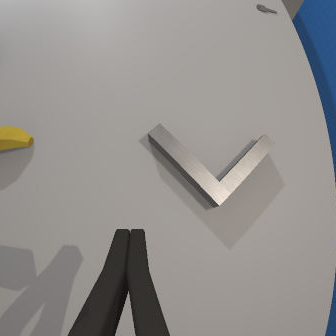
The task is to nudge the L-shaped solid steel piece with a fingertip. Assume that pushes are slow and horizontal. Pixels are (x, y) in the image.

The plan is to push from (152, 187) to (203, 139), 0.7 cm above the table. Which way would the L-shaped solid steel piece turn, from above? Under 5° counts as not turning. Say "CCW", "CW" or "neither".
CW
